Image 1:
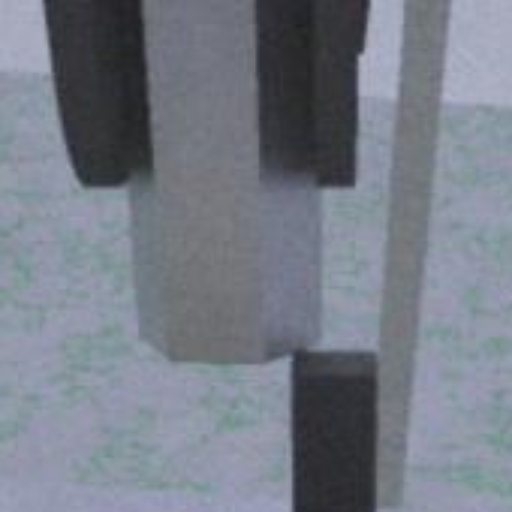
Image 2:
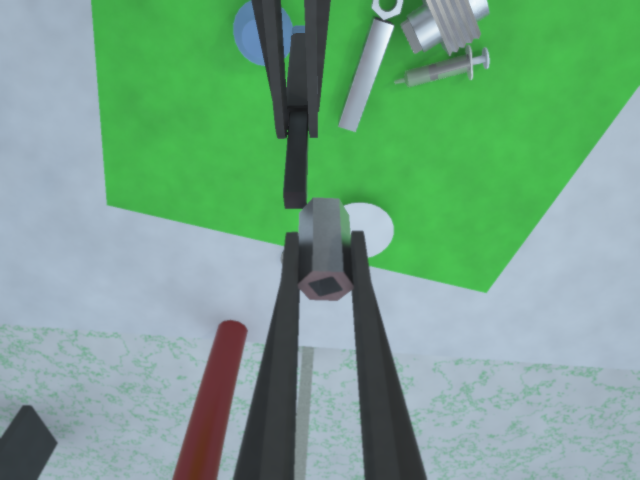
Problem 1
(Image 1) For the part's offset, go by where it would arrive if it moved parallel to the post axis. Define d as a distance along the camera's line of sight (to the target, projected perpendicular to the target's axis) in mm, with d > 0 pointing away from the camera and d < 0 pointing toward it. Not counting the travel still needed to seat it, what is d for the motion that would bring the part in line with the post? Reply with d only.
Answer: -5.2
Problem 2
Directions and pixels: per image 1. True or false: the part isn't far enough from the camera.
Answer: False
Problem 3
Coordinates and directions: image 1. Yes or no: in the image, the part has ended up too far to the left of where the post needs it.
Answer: Yes
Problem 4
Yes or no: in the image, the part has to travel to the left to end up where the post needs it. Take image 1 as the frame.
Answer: No
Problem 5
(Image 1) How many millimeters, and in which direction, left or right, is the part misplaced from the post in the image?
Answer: 7.8 mm, left
